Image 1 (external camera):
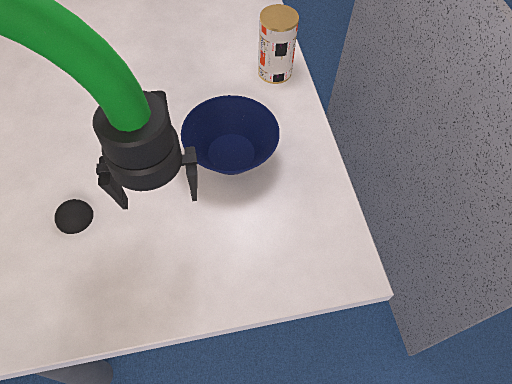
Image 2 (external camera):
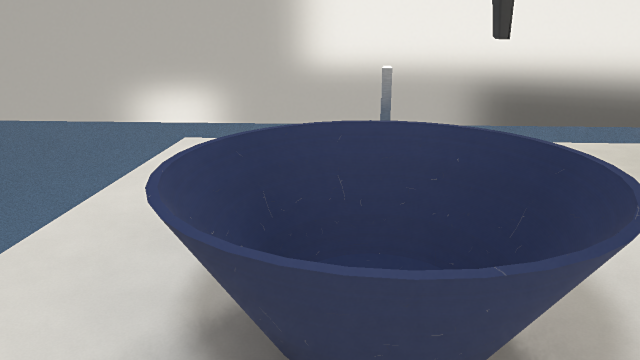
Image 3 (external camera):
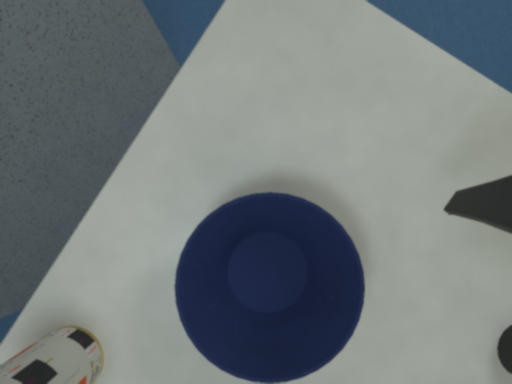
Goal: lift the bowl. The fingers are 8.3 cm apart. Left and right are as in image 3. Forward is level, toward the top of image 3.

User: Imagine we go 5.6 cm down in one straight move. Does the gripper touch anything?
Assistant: No
